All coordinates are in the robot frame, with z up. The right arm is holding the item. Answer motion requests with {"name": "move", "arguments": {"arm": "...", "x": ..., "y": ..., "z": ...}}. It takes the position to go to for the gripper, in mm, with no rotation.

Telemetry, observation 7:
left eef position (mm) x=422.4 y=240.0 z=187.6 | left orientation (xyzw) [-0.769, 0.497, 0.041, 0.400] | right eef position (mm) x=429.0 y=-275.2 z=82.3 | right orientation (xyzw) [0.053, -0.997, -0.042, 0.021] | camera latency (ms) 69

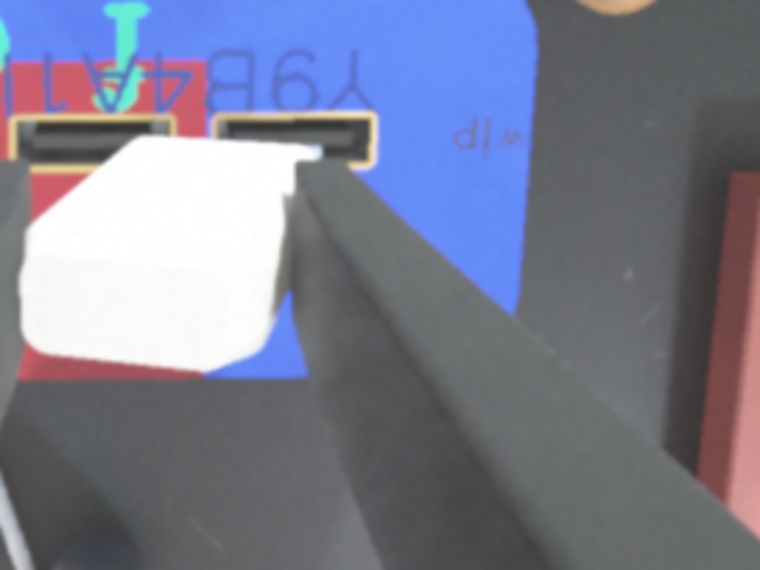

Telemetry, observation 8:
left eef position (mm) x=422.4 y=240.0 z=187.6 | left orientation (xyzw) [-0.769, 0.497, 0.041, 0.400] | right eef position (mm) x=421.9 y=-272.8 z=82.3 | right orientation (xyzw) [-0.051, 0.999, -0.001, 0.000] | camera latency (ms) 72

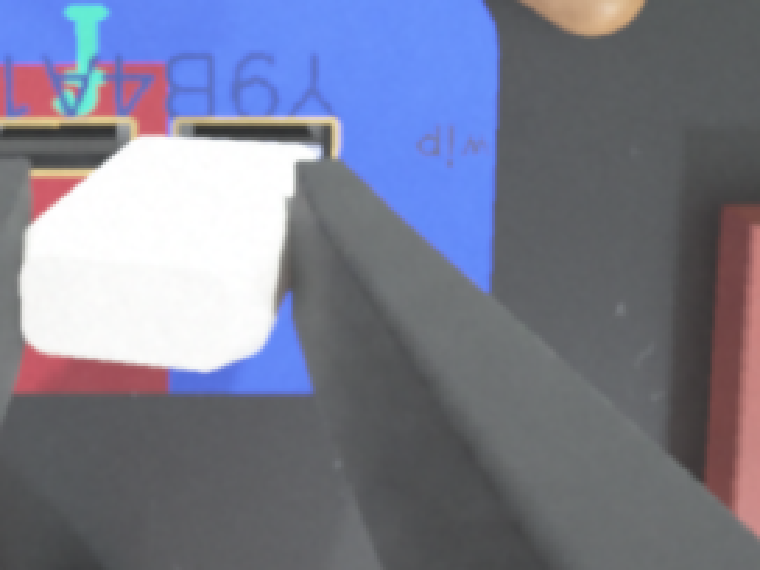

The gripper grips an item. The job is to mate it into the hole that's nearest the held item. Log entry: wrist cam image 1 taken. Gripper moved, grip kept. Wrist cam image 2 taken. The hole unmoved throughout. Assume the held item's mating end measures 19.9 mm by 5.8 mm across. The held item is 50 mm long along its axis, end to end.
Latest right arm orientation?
[-0.051, 0.999, -0.001, 0.000]

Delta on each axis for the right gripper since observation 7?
x=-7.1 y=2.4 z=0.0
